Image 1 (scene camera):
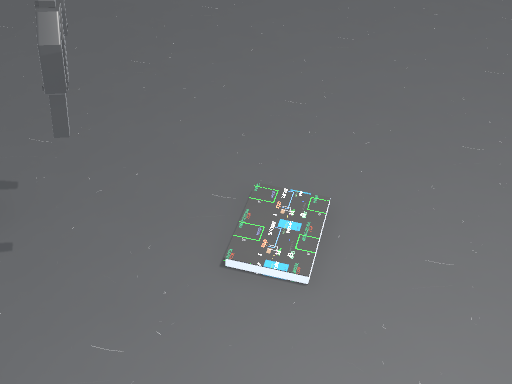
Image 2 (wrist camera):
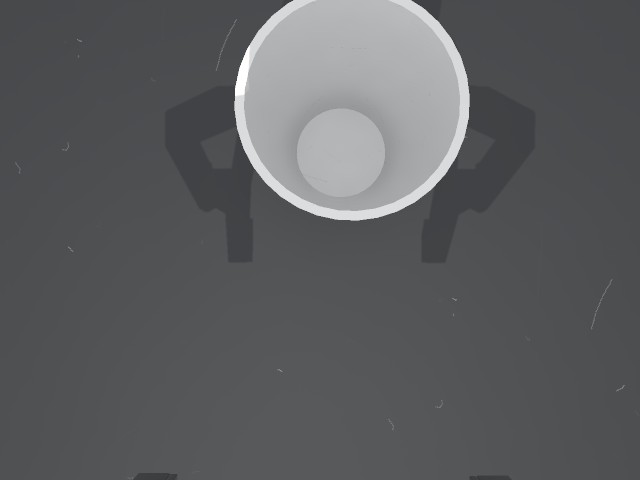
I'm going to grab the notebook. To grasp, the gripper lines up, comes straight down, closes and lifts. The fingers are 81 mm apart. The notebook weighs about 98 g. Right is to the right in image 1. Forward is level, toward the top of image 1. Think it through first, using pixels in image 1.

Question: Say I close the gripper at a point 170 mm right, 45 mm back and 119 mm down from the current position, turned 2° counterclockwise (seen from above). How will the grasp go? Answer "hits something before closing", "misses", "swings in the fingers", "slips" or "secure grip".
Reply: Open fingertips: (226, 220) and (245, 273)
Their height above the table: 8 mm
Way in: clear.
The fingers overlap it by 4 mm from their tips.
They meet a corner or a slope.
That's too steep for friction to hold.
Answer: slips
